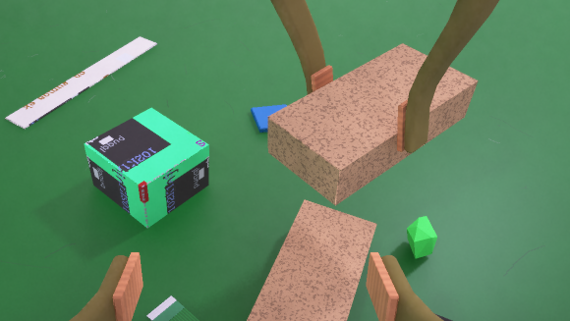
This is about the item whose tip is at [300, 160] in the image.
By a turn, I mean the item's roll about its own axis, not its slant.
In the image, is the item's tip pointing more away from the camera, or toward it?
toward
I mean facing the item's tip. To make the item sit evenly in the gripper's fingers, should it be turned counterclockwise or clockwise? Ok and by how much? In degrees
11° counterclockwise
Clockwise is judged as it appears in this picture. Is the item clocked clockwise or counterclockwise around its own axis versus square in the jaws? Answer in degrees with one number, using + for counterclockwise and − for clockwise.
-11
